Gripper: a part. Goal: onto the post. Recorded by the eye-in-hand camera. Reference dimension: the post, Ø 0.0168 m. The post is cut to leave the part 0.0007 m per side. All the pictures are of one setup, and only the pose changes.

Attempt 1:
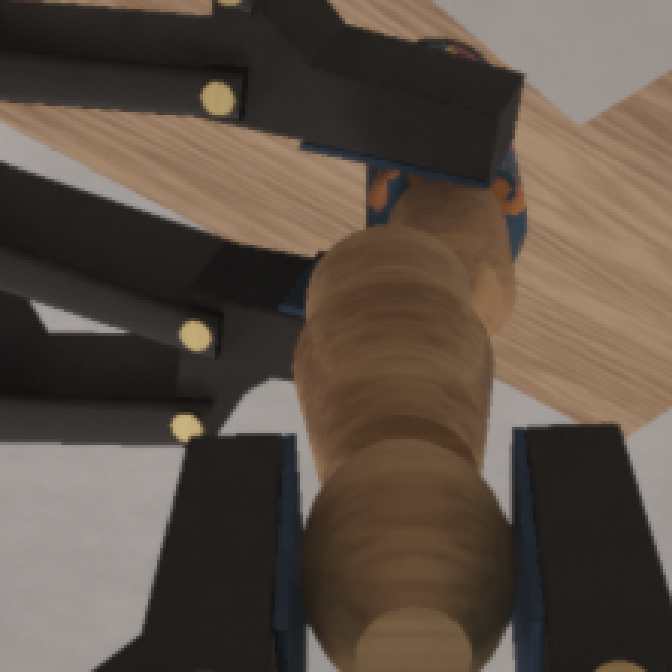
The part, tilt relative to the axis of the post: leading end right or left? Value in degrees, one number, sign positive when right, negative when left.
-1
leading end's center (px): [389, 303]
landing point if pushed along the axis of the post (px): [389, 297]
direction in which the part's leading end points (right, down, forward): [-0.02, -0.43, 0.90]
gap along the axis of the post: 2 mm

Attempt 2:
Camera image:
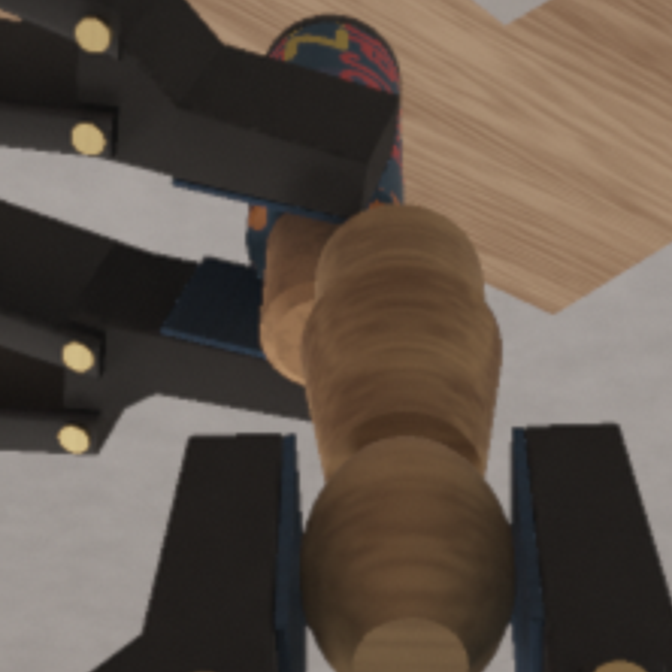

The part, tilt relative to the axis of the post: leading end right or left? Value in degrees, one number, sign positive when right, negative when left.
0
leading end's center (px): [399, 282]
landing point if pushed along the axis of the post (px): [399, 275]
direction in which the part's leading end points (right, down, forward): [-0.01, -0.47, 0.88]
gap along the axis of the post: 2 mm

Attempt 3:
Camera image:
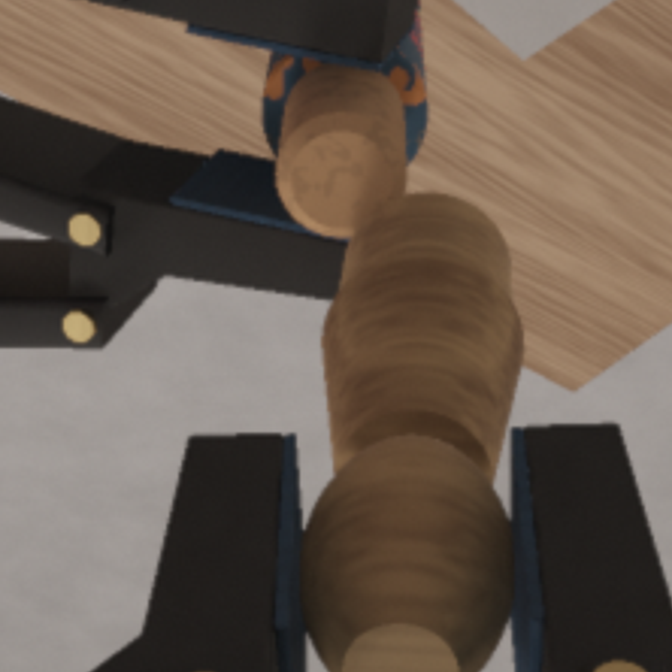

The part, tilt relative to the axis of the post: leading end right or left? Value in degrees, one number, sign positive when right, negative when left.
3
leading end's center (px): [427, 270]
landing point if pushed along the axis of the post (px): [427, 265]
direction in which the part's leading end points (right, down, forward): [0.04, -0.49, 0.87]
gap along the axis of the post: 2 mm

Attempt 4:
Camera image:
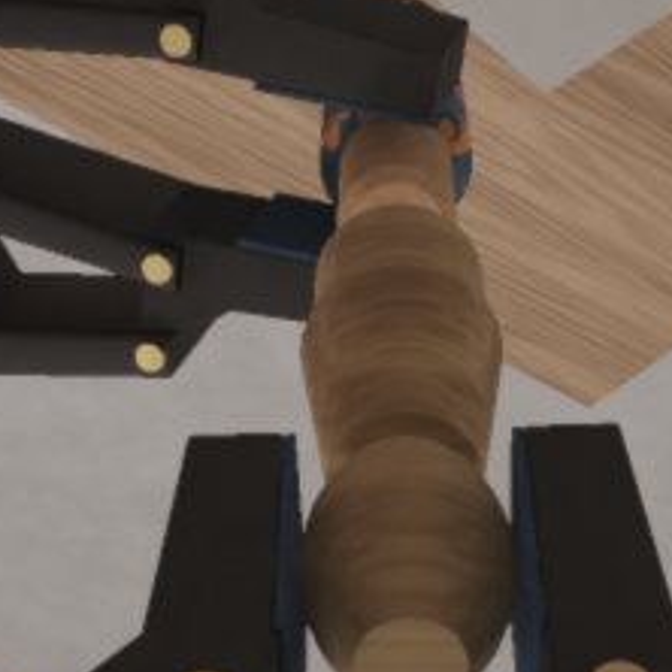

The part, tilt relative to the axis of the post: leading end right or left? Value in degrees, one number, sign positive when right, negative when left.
0
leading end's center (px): [399, 282]
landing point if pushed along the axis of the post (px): [397, 227]
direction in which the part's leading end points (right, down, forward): [-0.01, -0.47, 0.88]
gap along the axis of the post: 20 mm

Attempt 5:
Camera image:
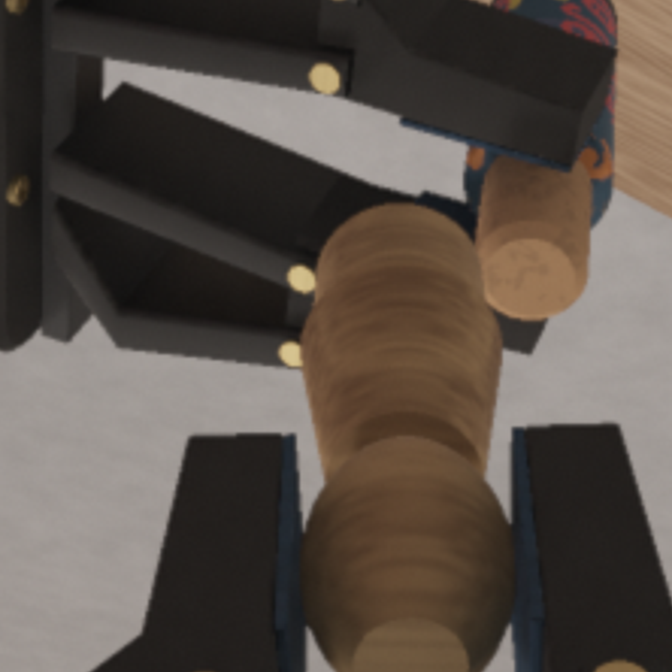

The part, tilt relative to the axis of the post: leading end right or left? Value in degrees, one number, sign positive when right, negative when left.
-5
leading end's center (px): [399, 282]
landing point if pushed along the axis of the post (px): [416, 188]
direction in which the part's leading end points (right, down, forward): [-0.01, -0.47, 0.88]
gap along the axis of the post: 25 mm

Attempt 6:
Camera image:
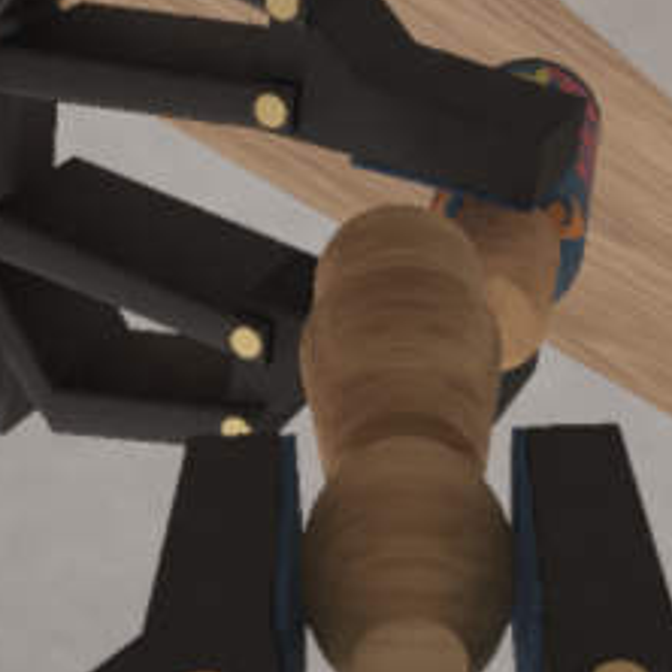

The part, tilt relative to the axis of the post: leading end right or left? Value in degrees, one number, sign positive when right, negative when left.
-8
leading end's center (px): [399, 282]
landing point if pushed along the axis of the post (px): [401, 277]
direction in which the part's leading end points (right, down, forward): [-0.01, -0.47, 0.88]
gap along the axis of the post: 2 mm

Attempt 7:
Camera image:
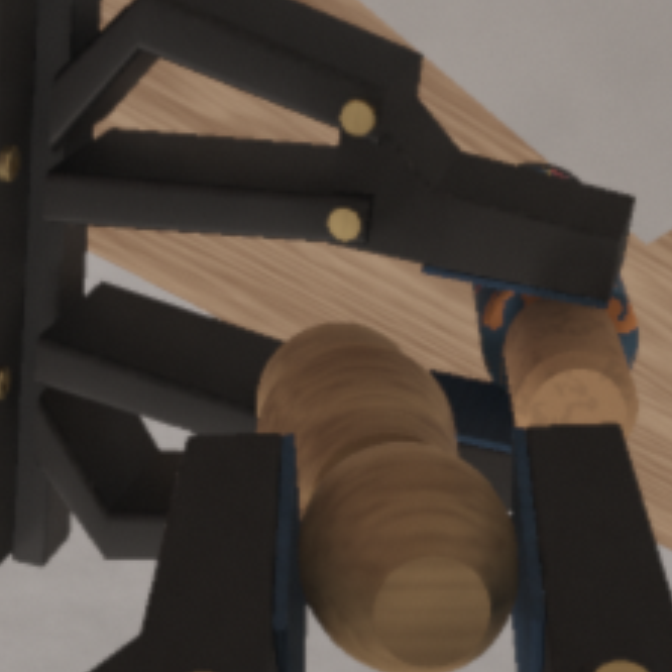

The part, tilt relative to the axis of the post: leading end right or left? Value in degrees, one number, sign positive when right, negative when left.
-8
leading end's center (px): [338, 402]
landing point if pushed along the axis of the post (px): [339, 393]
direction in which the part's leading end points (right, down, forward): [-0.12, -0.24, 0.96]
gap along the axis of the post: 3 mm

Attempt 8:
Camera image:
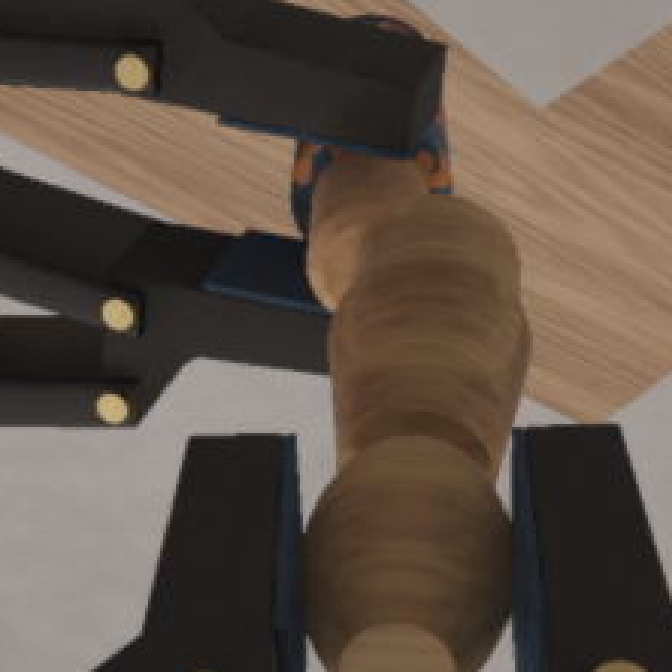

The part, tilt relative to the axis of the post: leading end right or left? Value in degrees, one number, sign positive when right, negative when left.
4
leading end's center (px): [436, 271]
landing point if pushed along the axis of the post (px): [436, 268]
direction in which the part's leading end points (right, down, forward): [0.06, -0.49, 0.87]
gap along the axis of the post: 1 mm
